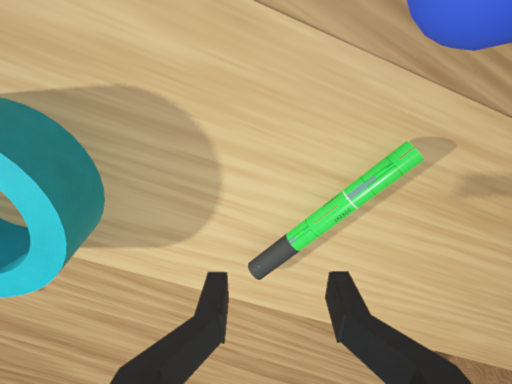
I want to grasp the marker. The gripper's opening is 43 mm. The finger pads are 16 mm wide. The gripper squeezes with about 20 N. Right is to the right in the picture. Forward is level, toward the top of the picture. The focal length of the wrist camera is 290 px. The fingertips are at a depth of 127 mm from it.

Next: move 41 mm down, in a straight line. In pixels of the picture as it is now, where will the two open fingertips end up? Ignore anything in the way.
(234, 229) and (310, 229)

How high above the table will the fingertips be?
44 mm

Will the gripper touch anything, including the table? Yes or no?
No
